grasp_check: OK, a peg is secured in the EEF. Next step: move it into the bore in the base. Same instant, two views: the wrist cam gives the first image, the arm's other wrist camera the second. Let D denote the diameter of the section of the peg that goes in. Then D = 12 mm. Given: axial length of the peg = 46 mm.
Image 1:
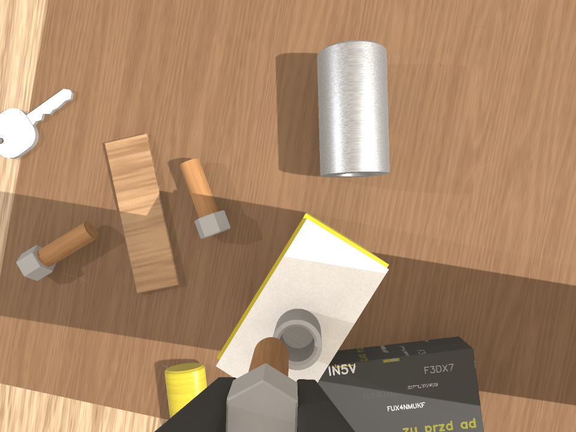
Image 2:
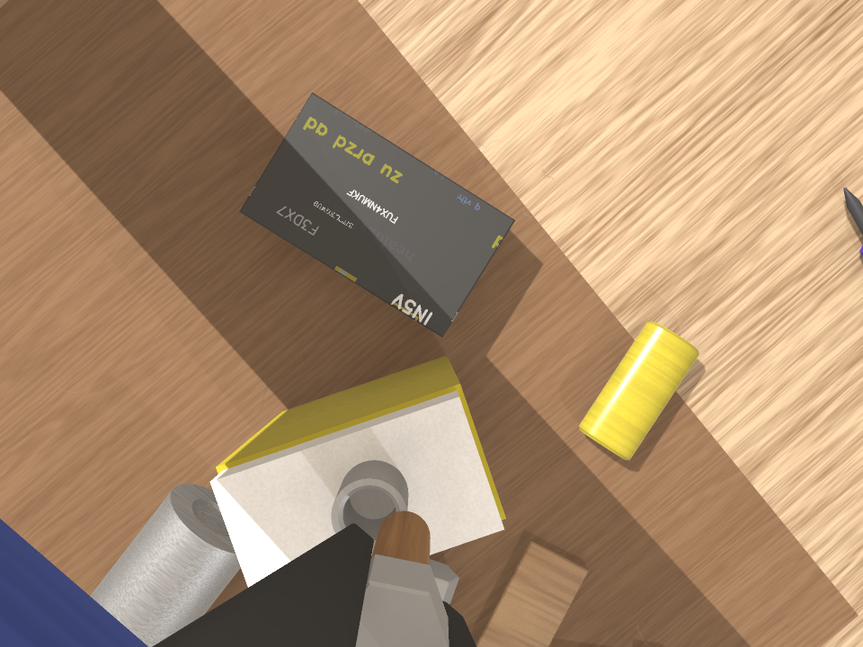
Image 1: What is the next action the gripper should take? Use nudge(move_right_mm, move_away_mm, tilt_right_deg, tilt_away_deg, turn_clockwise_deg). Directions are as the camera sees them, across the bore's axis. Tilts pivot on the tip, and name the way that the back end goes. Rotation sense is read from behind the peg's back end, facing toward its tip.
nudge(8.1, -3.8, -2, 0, 0)
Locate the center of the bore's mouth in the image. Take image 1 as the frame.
(296, 344)
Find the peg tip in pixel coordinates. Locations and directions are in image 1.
(271, 354)
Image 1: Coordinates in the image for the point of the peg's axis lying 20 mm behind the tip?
(267, 377)
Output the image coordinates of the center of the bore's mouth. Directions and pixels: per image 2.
(369, 516)
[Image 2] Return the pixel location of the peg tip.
(404, 537)
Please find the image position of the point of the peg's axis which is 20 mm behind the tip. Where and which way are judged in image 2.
(398, 572)
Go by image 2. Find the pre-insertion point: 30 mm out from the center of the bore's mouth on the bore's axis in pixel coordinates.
(356, 571)
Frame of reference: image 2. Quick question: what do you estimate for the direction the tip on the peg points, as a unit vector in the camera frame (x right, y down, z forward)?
[0.01, -0.01, 1.00]
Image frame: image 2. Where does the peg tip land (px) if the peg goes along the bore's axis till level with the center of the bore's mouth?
(404, 531)
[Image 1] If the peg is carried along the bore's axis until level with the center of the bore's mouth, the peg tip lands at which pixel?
(272, 351)
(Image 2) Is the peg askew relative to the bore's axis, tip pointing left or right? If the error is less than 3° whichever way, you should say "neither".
neither
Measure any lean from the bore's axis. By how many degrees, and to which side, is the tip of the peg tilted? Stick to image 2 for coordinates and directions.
2° to the right
